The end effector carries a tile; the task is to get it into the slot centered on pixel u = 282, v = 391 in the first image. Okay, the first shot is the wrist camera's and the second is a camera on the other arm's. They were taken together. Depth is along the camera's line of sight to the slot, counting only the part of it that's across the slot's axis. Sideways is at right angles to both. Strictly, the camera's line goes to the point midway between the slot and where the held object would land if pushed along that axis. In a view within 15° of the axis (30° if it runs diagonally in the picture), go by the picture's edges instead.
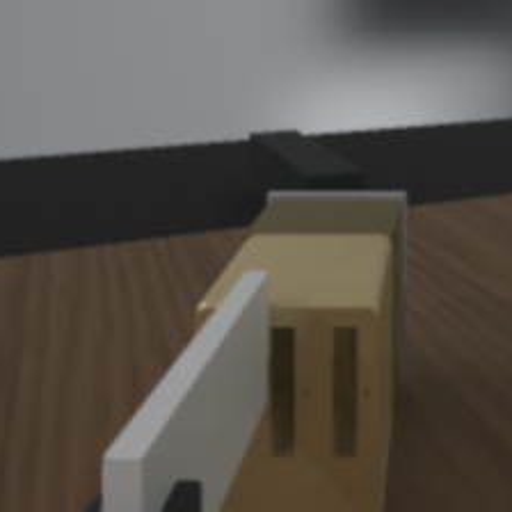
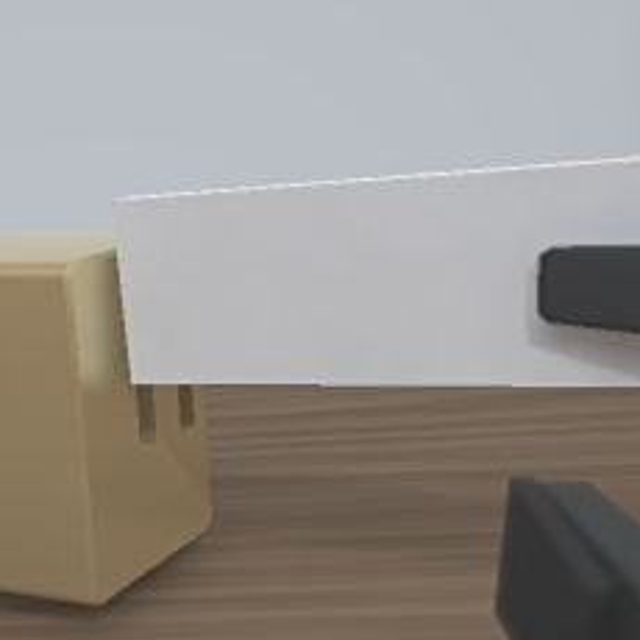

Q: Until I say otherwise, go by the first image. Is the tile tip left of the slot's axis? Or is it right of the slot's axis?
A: left
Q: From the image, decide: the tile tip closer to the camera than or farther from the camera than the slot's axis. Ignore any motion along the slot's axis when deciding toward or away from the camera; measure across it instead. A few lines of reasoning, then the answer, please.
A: The first image: tip at [256, 335], slot at [282, 391]
The second image: tip at [129, 290], slot at [142, 364]
Let g be the gap along the axis, d the offset away from the first image's camera, and s the offset to the right in the first image
s ≈ -12.4 mm
In the first image it looks -9.9 mm out along the axis: 0.47 g + 0.88 d + 0.05 s = -9.9
In the second image it looks -3.2 mm out along the axis: 0.87 g - 0.09 d + 0.48 s = -3.2
Solving: g = 2.0 mm, d = -11.6 mm
So: closer
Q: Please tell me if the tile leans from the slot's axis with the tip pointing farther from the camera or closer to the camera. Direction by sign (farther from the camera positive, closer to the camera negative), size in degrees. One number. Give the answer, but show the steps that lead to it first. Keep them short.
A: Tip at [256, 335]
50 mm back along its center line: [202, 429]
If it were straight, that would be at [202, 440]
The difference has a component of 9.3 px closer to the camera
At about 4.93 px/mm, that's 9.3 / 4.93 = 1.9 mm
Its back end leans asin(1.9 / 50) = 2° that way, so its tip points farther from the camera
So: 2
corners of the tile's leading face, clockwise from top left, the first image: [246, 270], [269, 270], [267, 402], [244, 402]
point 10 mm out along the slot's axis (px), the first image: [275, 411]
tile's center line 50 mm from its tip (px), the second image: [387, 281]
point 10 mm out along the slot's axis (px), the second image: [188, 366]
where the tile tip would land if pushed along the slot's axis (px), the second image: [120, 290]
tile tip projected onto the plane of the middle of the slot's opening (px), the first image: [258, 332]
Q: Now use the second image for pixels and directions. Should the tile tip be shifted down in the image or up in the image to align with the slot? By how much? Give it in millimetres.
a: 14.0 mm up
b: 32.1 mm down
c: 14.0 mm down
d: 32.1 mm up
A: c
